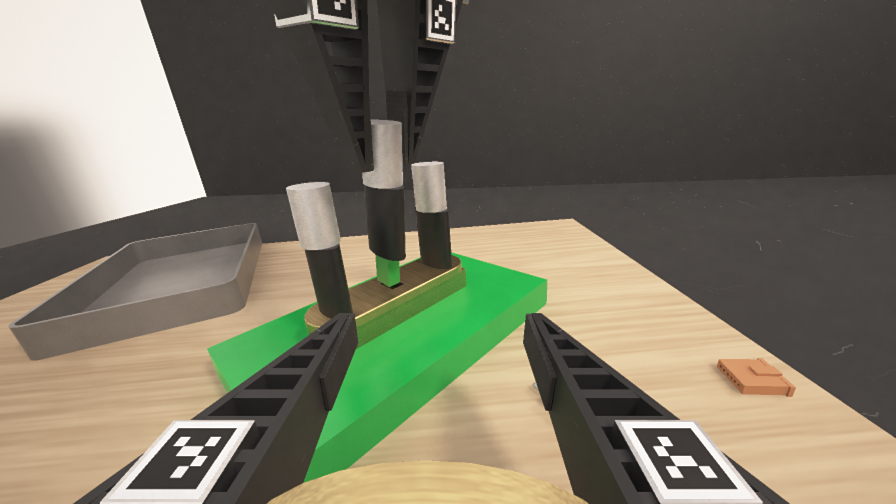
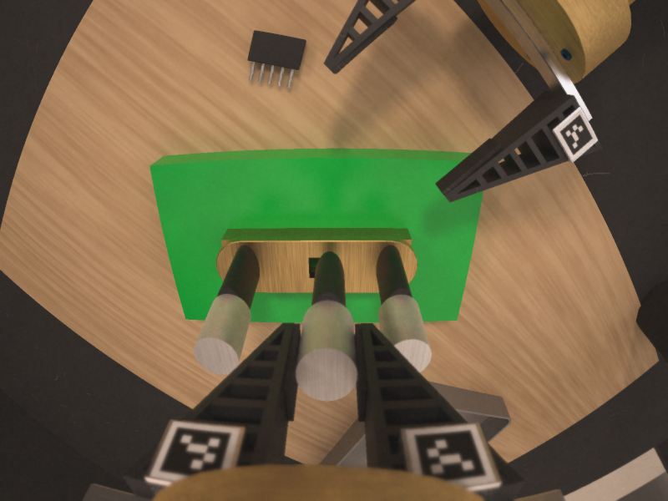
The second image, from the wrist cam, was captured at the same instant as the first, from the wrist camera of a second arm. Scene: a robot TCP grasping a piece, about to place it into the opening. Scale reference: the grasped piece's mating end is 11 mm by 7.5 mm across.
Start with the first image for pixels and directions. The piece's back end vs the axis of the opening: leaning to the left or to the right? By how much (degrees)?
Right, 5°
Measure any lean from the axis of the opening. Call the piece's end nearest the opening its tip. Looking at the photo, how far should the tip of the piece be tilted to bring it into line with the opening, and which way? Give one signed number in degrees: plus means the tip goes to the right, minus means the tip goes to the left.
5°
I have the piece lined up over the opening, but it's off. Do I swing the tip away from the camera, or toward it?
Toward the camera.
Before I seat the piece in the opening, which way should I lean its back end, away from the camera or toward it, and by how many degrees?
Away from the camera, by 7 degrees.
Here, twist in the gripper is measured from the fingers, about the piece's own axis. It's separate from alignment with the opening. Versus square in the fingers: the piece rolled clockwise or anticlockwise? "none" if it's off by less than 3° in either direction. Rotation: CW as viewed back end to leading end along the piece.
none
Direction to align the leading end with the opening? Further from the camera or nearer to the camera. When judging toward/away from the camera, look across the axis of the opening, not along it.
Further
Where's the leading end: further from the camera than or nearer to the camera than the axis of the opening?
Nearer
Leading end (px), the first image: [388, 280]
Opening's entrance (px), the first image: [392, 283]
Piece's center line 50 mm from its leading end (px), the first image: [383, 193]
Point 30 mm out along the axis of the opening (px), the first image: [385, 235]
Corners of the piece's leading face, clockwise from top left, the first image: [377, 279], [387, 275], [399, 282], [389, 287]
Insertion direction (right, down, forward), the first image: [0.07, 0.93, 0.37]
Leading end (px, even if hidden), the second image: [330, 263]
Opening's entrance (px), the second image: [317, 267]
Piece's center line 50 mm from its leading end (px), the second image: [328, 317]
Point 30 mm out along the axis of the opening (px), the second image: [314, 304]
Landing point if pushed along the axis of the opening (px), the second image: [330, 256]
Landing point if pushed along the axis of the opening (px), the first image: [390, 291]
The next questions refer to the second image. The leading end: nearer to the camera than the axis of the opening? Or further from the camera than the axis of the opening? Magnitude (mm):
Nearer, 7.4 mm
